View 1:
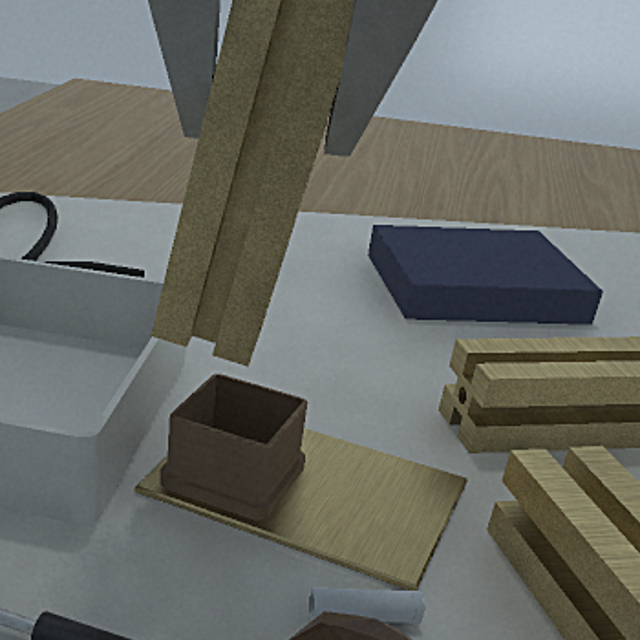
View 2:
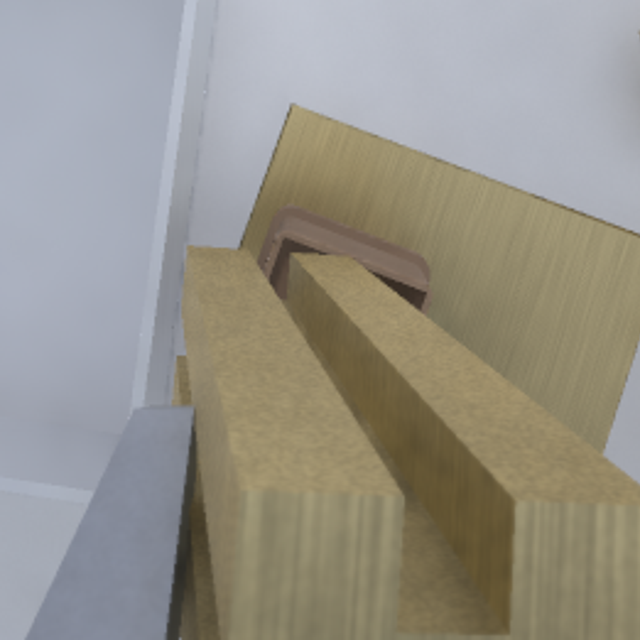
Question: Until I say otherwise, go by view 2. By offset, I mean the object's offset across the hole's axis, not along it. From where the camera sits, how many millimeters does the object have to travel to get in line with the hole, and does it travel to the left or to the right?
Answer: 12.1 mm, to the right
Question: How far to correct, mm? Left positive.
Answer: -12.1 mm
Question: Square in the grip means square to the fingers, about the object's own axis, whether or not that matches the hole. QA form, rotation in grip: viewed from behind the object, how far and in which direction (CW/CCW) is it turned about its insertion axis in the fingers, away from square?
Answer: 5° CW
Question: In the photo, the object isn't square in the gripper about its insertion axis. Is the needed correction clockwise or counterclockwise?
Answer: Counterclockwise
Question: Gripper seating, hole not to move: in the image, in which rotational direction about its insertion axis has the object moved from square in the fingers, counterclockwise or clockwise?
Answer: Clockwise
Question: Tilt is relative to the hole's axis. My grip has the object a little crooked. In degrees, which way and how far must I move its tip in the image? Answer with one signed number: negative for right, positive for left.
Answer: -10°
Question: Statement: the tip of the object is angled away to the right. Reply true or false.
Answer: false
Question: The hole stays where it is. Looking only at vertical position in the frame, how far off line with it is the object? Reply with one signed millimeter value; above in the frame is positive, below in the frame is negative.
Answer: +5.8 mm
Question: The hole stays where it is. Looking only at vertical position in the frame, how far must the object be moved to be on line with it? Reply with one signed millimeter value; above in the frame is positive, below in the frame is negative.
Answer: -5.8 mm
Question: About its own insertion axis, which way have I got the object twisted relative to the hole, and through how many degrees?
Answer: Counterclockwise, through 15 degrees.
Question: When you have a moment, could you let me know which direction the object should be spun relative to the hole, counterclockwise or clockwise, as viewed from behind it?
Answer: Clockwise
